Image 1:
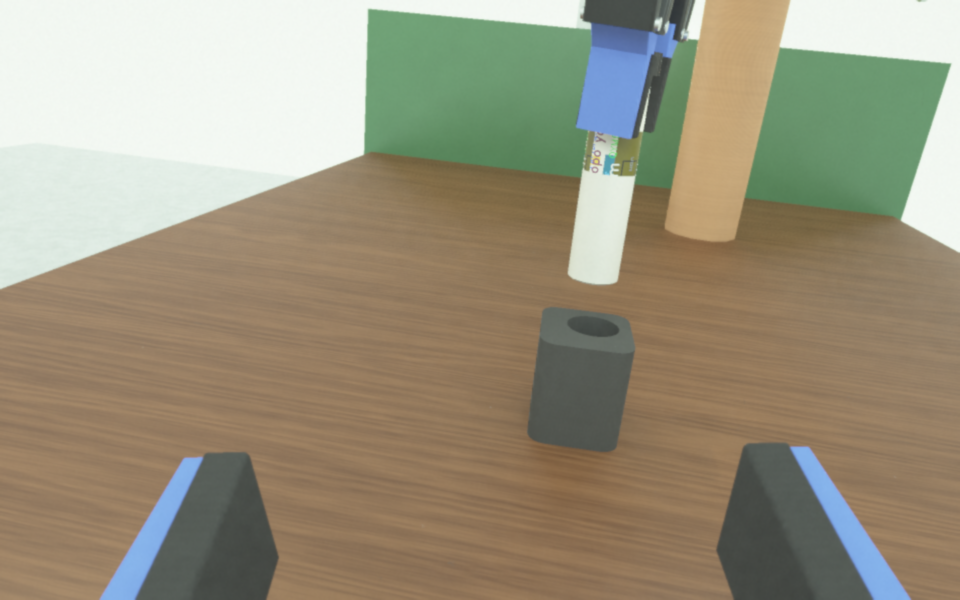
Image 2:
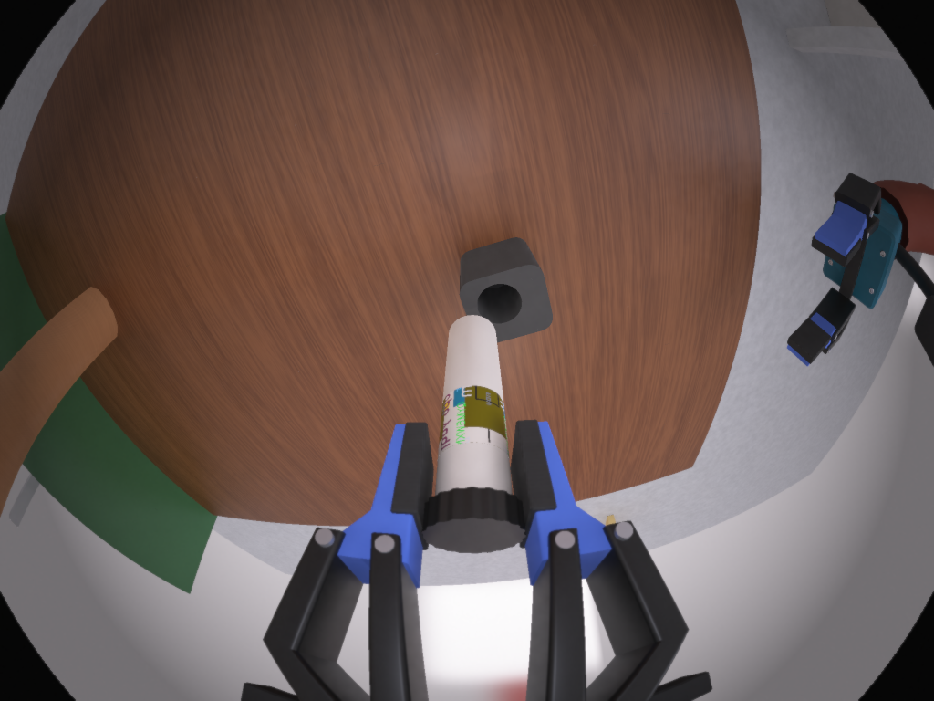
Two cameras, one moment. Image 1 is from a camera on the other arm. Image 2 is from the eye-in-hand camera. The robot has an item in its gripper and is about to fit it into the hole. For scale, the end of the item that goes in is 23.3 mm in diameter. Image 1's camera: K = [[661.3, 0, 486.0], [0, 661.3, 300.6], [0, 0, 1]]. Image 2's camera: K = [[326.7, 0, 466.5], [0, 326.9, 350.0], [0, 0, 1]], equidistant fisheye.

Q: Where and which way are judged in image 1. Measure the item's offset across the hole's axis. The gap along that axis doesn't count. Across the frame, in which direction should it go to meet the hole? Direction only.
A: right
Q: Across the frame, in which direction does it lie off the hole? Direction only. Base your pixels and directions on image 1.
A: left
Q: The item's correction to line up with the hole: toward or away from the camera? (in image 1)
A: Toward
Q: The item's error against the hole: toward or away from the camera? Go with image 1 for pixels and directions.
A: Away
